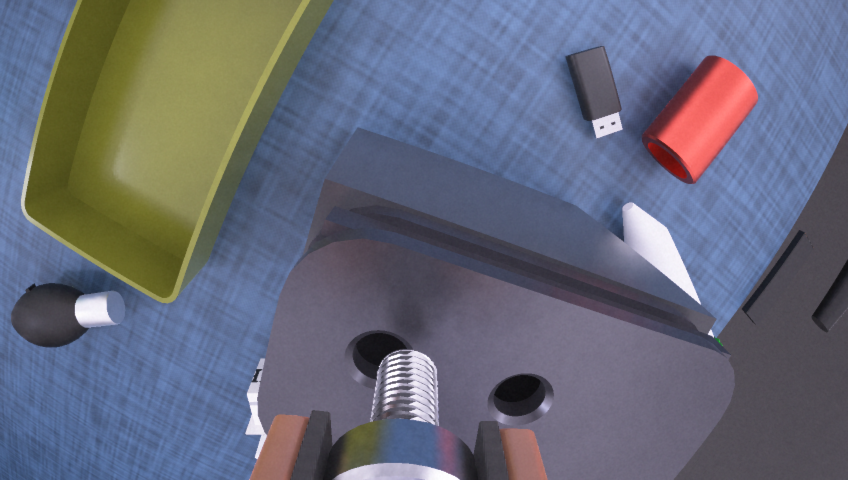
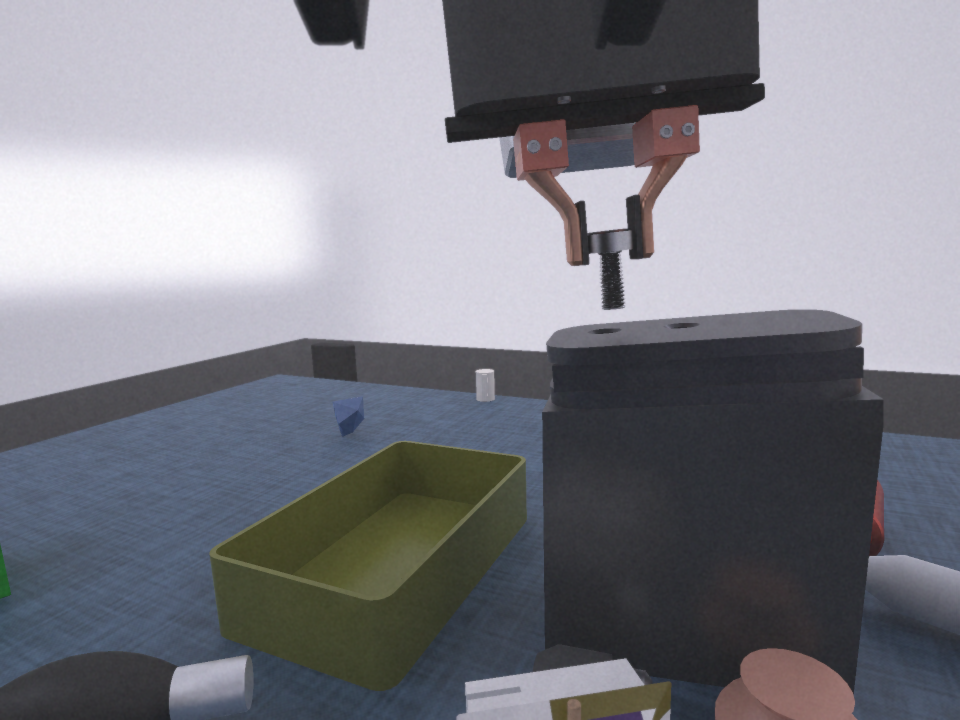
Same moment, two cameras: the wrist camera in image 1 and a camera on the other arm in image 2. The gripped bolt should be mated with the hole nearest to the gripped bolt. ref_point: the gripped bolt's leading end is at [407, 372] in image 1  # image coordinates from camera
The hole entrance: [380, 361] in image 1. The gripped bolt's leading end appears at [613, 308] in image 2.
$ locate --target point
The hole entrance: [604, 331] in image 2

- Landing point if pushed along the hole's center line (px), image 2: [615, 328]
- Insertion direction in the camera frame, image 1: [0.00, -0.32, 0.95]
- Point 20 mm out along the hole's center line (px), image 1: [369, 433]
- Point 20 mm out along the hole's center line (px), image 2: [601, 281]
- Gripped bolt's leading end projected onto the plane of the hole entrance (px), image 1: [408, 346]
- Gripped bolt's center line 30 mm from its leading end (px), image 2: [608, 233]

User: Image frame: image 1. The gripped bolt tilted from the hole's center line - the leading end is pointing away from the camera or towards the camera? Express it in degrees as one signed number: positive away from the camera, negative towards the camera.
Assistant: 0

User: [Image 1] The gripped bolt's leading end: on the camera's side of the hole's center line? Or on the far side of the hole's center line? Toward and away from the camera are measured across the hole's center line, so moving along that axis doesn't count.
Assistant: Camera's side

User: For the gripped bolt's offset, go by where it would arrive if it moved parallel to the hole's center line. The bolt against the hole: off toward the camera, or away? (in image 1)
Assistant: toward the camera
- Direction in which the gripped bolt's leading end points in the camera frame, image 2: [0.11, 0.98, 0.18]
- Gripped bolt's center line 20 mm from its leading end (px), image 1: [402, 456]

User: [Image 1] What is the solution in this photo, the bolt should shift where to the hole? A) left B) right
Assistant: A

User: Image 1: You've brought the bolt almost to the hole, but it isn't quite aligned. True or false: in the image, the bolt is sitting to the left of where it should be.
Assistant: False

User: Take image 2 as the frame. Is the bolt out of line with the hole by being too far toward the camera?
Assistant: No

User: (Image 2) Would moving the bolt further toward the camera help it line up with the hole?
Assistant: Yes
